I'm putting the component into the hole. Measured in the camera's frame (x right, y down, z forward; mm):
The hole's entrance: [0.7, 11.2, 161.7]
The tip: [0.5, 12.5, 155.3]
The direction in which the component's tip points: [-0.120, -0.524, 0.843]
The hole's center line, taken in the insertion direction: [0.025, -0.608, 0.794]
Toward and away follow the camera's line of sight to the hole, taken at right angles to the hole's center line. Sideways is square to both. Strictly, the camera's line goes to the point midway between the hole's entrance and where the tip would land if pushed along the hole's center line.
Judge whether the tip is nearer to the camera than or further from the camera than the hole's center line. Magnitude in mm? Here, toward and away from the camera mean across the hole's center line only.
2.8 mm nearer
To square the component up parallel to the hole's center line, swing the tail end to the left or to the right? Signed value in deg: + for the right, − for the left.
-8
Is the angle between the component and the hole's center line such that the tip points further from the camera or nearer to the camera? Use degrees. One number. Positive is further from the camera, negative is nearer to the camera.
6
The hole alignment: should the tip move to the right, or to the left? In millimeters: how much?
0.1 mm right
